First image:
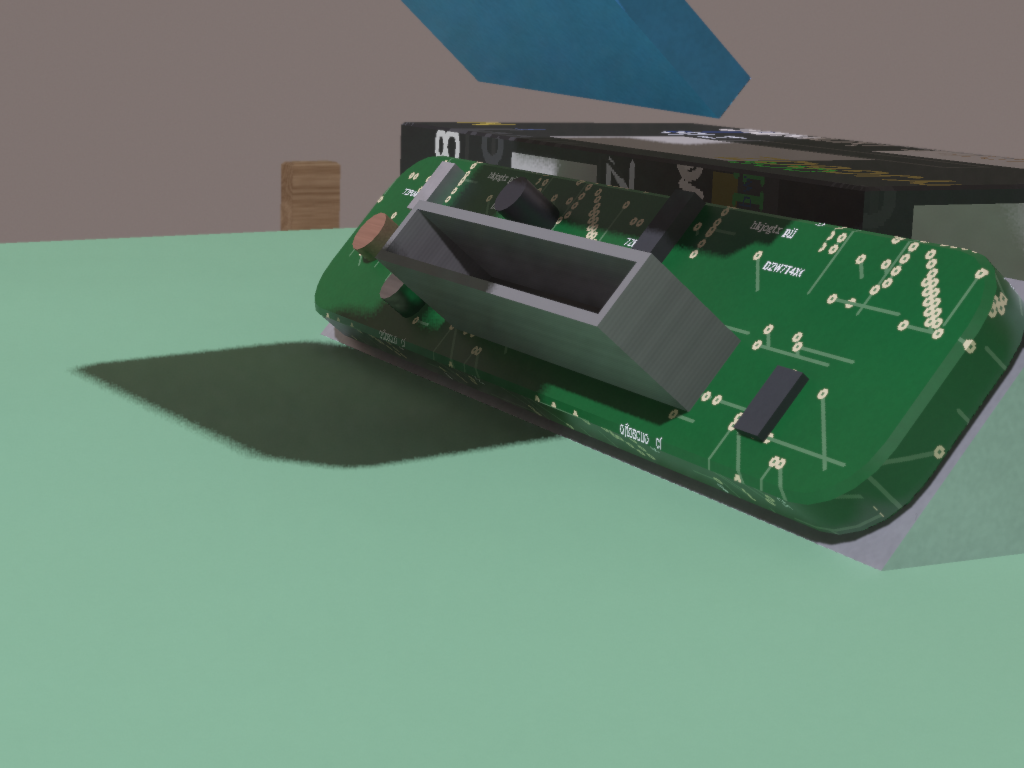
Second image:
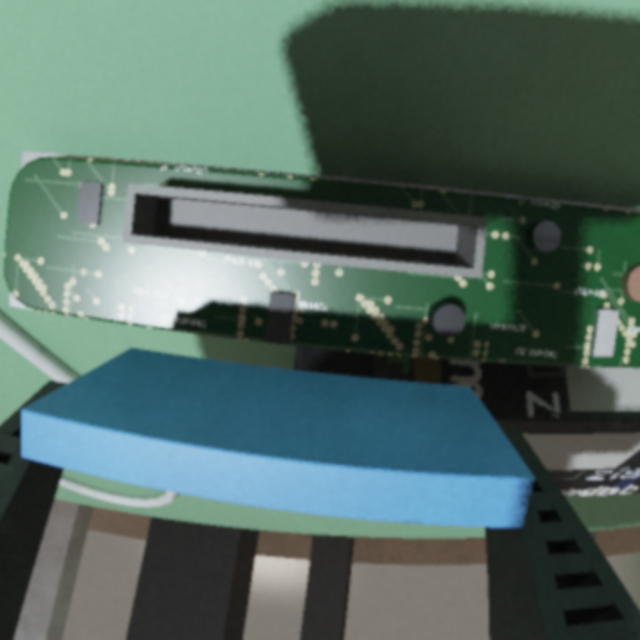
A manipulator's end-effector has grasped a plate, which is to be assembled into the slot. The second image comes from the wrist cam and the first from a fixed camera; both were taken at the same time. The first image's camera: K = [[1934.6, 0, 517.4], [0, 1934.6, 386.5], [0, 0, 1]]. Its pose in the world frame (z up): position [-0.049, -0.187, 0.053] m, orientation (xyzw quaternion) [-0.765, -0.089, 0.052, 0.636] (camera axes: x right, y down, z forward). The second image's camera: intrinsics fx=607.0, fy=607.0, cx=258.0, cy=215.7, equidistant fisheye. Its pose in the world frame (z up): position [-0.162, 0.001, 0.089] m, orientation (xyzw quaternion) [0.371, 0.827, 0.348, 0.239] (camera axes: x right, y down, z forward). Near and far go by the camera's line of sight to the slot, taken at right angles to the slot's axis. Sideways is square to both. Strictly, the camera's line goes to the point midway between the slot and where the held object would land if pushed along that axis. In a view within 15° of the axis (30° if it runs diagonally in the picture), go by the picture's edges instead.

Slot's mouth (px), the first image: (497, 255)
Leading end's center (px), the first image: (602, 80)
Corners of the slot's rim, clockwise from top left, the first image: (417, 208), (637, 261), (598, 314), (385, 250)
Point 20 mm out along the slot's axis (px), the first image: (386, 153)
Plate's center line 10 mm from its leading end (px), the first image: (553, 27)
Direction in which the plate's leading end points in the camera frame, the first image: [0.63, 0.59, 0.51]
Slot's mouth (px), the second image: (303, 230)
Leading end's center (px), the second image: (296, 387)
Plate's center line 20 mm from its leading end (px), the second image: (283, 427)
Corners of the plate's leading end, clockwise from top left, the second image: (131, 346), (470, 386), (464, 421), (129, 380)
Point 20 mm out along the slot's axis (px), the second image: (299, 231)
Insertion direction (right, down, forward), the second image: [0.10, 0.02, 0.99]
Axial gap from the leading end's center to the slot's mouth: 0.25 cm
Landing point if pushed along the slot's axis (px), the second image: (296, 384)
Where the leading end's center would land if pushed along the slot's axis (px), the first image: (614, 93)
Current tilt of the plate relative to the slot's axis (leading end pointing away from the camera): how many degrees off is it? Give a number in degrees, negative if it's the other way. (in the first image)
+2.2
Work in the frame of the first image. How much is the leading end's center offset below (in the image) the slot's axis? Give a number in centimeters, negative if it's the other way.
-2.49
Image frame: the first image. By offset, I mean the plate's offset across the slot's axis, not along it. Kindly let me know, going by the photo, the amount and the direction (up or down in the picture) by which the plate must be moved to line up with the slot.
Down, 24.9 mm
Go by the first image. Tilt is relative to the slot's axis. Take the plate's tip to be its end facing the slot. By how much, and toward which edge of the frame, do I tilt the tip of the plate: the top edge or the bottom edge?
1.8° toward the top edge
